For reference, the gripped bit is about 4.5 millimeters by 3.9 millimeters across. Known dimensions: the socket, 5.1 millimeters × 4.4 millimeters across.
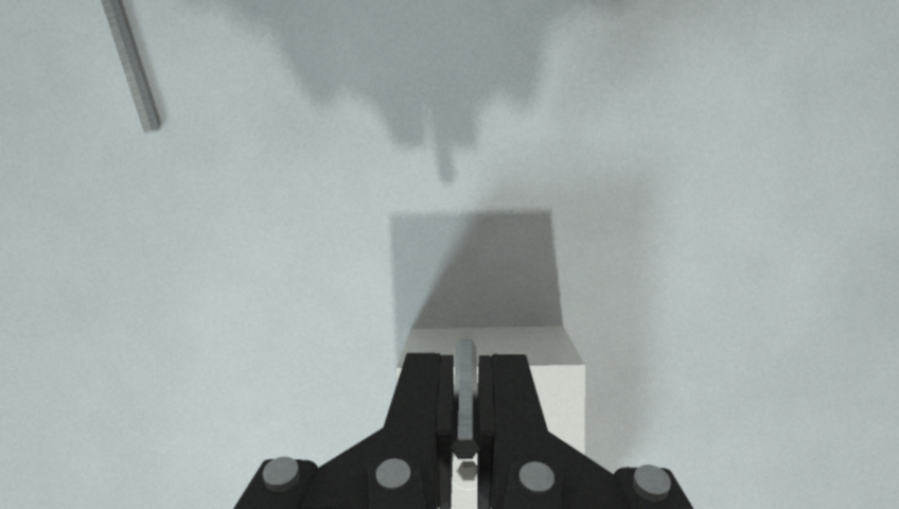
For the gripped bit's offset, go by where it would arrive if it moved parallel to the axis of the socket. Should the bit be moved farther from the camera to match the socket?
Yes
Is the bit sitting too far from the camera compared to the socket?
No
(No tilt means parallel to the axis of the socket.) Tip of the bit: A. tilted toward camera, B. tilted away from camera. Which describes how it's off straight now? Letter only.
A
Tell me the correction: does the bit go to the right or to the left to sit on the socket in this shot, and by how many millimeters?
To the right, 0.9 millimeters
